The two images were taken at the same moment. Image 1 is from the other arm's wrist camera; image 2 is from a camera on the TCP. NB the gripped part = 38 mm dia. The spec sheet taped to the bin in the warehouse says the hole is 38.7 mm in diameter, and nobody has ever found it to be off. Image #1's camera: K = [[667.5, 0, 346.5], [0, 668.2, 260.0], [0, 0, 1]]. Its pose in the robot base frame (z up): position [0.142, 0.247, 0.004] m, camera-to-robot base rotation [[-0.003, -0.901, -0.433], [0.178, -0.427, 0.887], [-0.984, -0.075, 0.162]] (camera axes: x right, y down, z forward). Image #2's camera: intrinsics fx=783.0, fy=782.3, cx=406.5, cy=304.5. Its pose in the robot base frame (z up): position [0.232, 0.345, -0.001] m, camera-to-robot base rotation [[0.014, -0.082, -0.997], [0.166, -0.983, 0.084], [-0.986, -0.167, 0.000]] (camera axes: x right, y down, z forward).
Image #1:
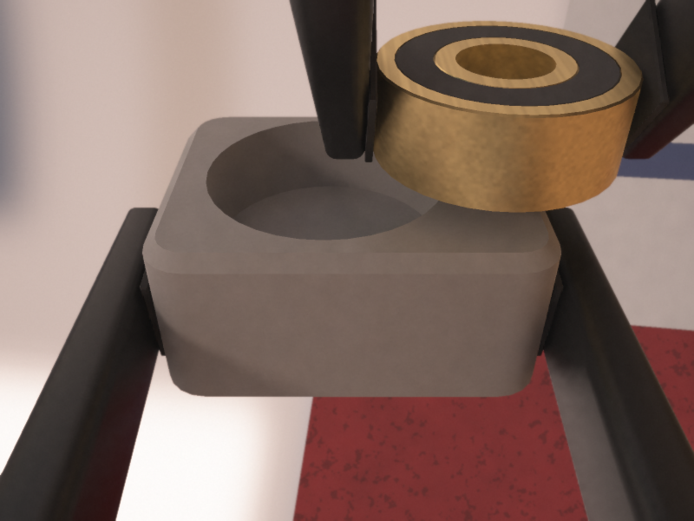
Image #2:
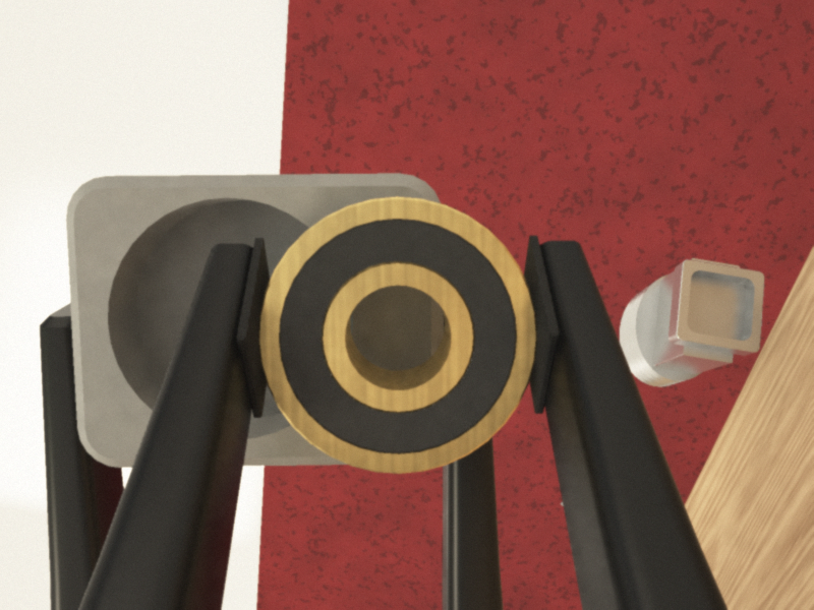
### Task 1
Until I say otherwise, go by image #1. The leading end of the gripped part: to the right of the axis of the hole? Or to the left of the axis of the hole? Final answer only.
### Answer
Right

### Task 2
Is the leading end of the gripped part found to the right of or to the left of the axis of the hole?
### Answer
Right

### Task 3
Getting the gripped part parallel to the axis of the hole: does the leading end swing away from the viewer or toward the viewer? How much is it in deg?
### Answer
0 deg

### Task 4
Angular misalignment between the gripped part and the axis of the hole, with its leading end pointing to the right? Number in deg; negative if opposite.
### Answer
0

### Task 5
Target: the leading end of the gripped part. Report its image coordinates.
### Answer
(492, 147)

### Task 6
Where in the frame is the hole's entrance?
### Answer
(326, 171)

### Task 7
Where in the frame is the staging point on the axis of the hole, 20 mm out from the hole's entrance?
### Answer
(324, 49)

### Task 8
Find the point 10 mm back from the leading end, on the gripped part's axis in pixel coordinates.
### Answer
(501, 86)

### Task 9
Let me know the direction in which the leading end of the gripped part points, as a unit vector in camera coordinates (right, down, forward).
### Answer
[0.00, 0.80, 0.60]

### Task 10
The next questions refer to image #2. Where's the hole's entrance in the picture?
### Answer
(230, 320)

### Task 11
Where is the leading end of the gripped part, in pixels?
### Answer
(397, 324)

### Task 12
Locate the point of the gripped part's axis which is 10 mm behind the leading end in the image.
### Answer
(398, 333)

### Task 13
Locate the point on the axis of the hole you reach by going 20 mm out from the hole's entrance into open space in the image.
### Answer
(200, 340)

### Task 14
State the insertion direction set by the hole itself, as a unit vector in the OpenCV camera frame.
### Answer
[-0.02, -0.11, 0.99]

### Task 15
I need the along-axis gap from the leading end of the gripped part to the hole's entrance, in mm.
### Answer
4.5

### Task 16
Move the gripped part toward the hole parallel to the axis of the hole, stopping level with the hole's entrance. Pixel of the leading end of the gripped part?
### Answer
(397, 320)

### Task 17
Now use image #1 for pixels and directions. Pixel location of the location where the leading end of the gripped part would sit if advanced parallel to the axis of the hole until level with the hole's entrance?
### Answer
(489, 172)
